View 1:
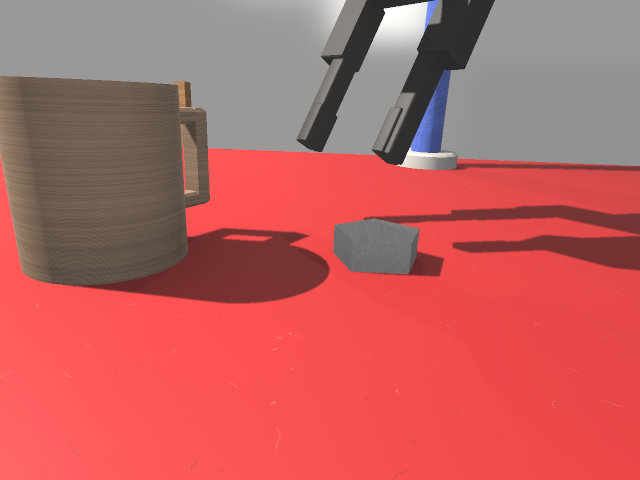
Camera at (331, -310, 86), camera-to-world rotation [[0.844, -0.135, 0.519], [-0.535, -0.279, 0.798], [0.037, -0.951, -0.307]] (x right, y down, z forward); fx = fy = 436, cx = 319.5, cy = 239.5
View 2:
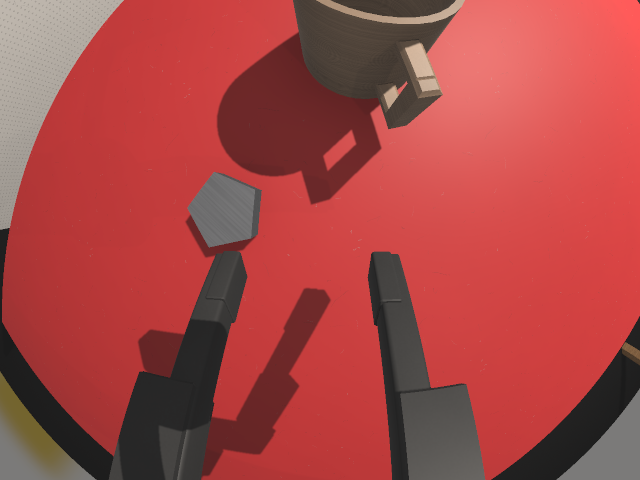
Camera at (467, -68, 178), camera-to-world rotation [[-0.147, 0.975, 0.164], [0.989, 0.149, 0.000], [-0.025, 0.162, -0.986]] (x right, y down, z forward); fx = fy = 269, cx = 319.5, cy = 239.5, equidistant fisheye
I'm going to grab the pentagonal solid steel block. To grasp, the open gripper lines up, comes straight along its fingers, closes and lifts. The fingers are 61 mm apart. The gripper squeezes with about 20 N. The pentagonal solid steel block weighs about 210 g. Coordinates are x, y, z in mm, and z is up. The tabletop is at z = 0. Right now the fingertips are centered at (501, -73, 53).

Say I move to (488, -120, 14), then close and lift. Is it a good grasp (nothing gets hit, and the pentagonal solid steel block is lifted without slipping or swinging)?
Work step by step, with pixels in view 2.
Open fingertips: (197, 217) and (286, 216)
Their height above the table: 14 mm
Way in: a finger hits the pentagonal solid steel block at (194, 220).
Answer: No

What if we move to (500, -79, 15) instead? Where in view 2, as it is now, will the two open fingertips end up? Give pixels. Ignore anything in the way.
(252, 246) and (349, 246)

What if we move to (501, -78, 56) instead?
(233, 264) and (360, 265)

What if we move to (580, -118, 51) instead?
(175, 366) and (264, 378)

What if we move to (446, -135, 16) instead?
(184, 154) and (272, 146)

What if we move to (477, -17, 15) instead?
(357, 224) and (448, 225)

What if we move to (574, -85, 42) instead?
(226, 363) and (322, 370)
